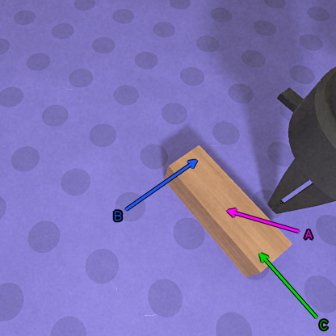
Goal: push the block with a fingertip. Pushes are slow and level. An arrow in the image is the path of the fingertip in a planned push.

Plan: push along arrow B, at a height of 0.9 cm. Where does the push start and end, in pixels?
From (126, 209) to (195, 160)

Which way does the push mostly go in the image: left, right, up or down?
right

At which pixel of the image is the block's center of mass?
(221, 208)

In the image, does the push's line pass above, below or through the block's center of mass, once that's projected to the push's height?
Above it

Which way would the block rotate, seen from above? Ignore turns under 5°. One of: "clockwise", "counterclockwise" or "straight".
clockwise
